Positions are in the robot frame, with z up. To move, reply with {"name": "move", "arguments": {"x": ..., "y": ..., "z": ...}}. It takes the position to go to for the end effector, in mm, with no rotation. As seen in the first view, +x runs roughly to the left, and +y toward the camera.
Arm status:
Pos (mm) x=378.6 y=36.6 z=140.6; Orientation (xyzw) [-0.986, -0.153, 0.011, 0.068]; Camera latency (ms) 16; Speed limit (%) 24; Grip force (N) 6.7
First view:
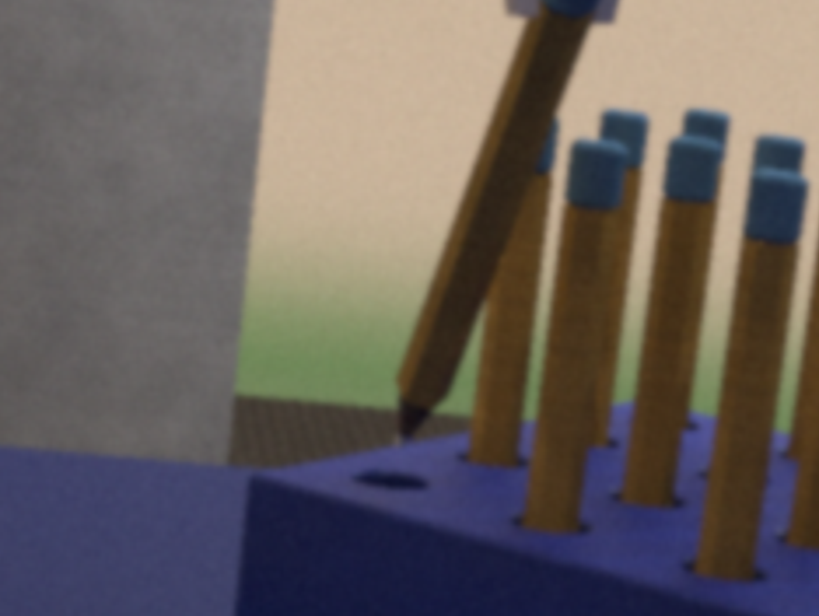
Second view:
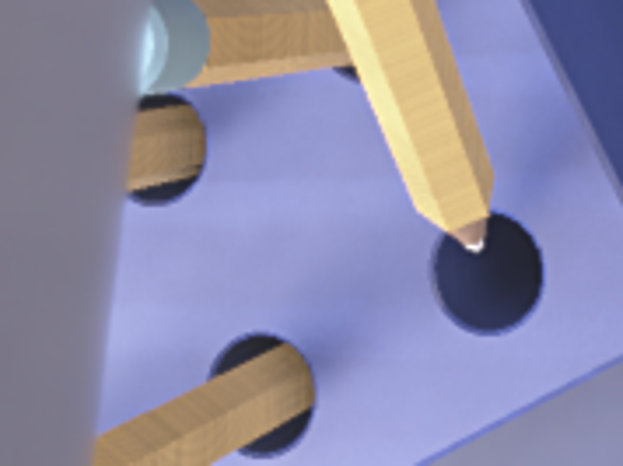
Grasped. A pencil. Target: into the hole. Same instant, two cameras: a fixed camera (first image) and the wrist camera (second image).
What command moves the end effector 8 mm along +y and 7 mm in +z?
{"name": "move", "arguments": {"x": 378.6, "y": 44.6, "z": 147.6}}
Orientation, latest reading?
[-0.986, -0.153, 0.011, 0.068]
